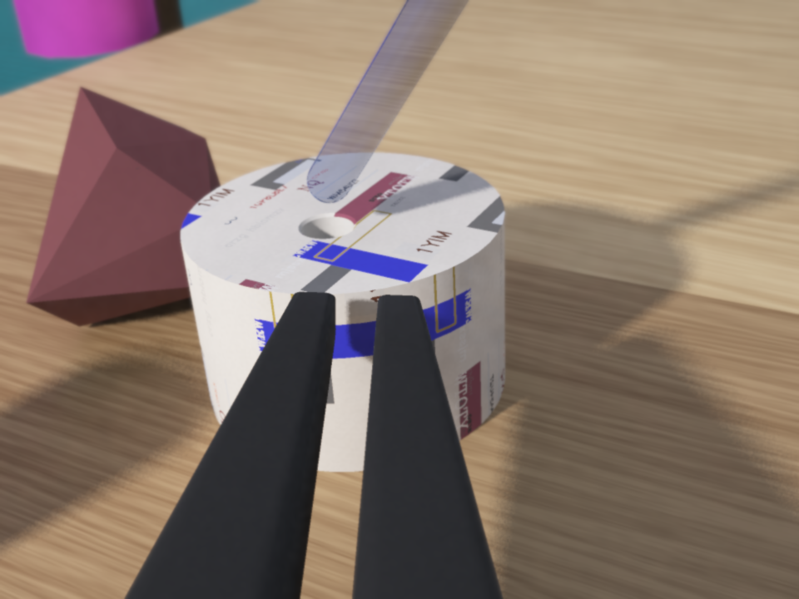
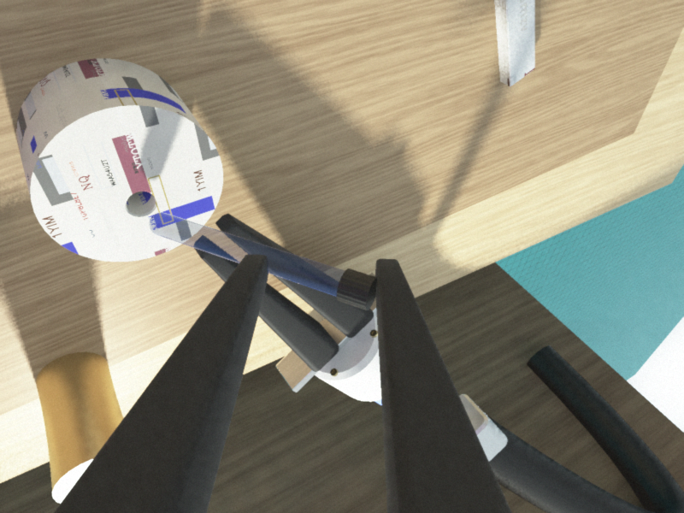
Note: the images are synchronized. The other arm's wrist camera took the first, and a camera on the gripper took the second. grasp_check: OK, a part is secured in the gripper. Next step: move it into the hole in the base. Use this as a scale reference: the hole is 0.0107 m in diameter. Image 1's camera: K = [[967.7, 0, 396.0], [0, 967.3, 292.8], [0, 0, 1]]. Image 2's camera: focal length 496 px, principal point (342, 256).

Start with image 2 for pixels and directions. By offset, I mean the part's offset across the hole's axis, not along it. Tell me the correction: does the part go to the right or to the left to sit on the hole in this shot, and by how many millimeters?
To the left, 0.9 millimeters
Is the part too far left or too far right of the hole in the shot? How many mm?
Right, 0.9 mm
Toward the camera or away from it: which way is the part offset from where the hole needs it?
Away
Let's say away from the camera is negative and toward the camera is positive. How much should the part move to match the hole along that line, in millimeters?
+3.1 mm
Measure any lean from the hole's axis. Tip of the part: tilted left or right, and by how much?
Left by 34°
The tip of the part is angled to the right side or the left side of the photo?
It is angled to the left side.
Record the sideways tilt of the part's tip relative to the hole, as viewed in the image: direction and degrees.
Left, 34°
